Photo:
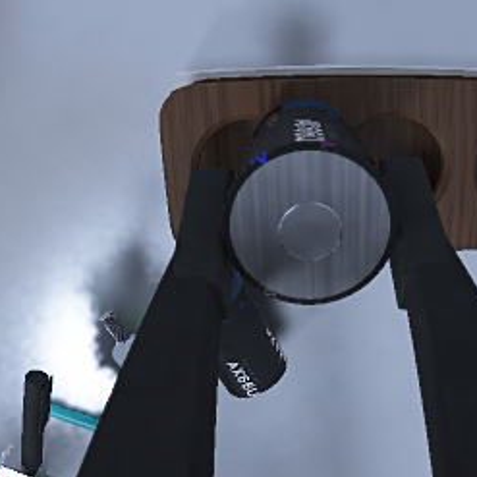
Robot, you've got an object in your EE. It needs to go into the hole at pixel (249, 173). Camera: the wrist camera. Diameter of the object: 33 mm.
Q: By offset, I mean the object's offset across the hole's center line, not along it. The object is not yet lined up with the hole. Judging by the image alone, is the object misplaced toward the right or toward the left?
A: Toward the right
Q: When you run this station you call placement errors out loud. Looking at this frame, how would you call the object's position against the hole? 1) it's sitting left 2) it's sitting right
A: 2
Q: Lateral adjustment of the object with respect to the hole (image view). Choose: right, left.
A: Left
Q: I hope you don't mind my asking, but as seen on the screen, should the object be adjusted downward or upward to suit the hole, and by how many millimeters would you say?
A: Downward, 7 mm
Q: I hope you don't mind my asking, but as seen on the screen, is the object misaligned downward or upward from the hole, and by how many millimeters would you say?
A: Upward, 7 mm
